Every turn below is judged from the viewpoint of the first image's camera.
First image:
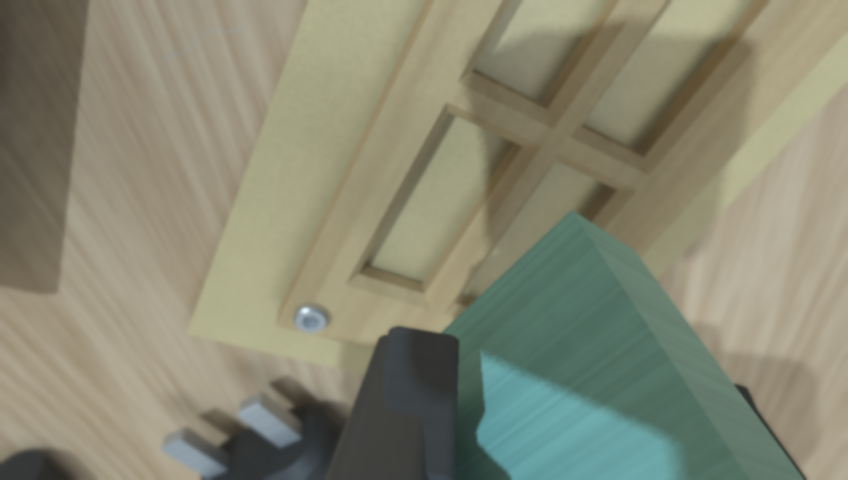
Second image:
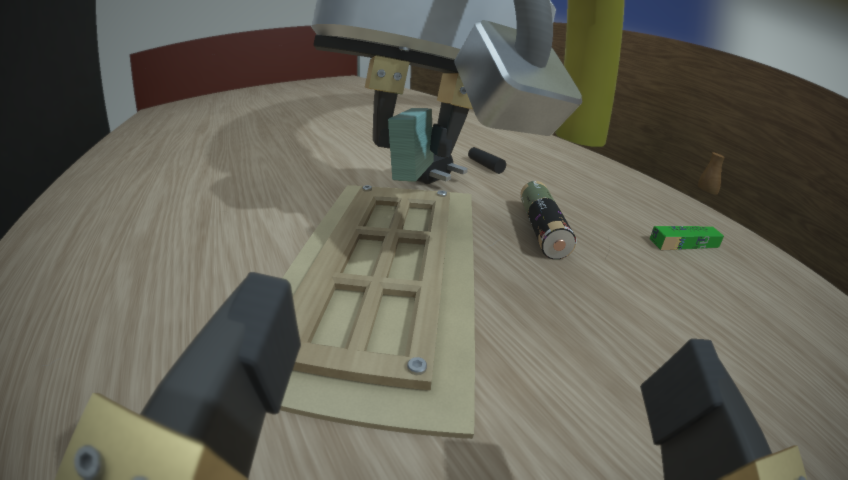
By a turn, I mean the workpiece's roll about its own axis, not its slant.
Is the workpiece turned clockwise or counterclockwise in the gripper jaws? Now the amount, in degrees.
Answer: clockwise, 28.6°
